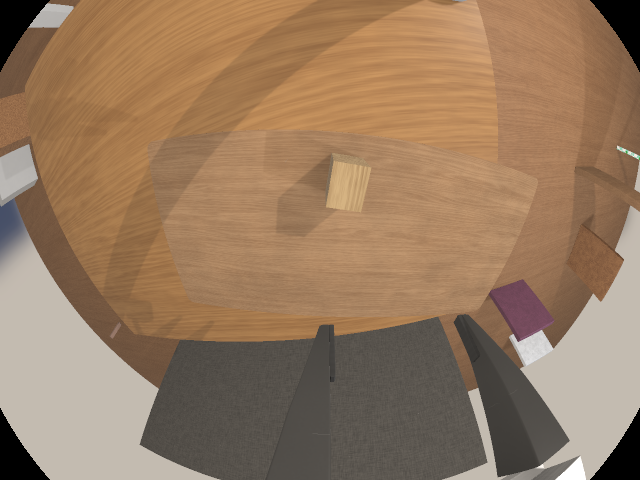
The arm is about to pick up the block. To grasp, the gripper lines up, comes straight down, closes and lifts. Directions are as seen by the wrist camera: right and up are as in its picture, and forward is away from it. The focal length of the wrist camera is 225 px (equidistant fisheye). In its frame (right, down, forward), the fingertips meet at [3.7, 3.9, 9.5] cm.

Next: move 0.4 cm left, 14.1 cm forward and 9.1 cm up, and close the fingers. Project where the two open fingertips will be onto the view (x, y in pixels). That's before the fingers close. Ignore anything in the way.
[321, 191] and [378, 192]

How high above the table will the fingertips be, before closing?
3.3 cm

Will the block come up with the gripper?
Yes.

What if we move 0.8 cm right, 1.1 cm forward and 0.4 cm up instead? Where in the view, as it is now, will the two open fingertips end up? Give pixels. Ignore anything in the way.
[348, 312] and [457, 304]

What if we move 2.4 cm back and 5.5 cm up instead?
[339, 191] and [492, 201]

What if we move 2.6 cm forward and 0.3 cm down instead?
[330, 315] and [432, 310]

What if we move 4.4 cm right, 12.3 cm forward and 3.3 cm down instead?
[369, 310] and [424, 306]

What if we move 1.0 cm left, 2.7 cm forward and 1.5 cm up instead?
[312, 283] and [418, 281]

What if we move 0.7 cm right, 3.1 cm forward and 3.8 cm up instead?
[343, 241] and [441, 241]

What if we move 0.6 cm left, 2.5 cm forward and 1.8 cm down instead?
[320, 339] and [422, 333]

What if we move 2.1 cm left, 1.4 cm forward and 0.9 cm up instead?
[290, 300] and [410, 297]
